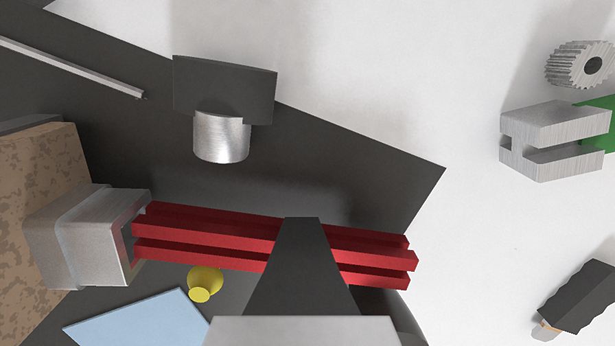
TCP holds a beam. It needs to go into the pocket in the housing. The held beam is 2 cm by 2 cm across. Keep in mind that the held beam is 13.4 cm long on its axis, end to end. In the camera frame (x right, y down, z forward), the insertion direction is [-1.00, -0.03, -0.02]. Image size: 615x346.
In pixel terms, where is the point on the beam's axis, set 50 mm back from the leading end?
(245, 241)

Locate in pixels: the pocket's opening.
(139, 234)

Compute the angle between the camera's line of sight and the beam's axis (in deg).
67°

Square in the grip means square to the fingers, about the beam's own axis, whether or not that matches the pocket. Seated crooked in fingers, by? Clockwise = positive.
-11°

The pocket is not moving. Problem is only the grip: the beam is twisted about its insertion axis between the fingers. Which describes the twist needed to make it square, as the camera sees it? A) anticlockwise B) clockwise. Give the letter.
B

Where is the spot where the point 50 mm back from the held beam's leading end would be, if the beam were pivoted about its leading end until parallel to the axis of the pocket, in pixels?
(245, 230)

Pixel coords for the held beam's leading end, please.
(143, 227)

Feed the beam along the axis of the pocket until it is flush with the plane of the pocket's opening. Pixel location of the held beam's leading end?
(139, 227)

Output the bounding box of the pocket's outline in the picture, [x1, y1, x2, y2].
[122, 206, 152, 265]

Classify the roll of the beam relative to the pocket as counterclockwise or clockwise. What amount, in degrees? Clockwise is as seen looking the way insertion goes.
0°

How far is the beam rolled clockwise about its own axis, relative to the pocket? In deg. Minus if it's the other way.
0

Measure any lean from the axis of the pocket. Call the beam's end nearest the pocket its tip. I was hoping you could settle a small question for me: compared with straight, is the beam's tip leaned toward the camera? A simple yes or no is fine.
Yes

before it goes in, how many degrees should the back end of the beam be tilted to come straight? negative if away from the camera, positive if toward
+4°

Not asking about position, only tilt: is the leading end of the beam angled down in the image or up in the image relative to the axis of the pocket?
up

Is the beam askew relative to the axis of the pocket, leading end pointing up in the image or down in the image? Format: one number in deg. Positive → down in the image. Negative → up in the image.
-6

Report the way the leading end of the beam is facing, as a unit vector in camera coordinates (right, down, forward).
[-0.99, -0.15, -0.07]

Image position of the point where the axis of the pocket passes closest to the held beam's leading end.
(143, 234)
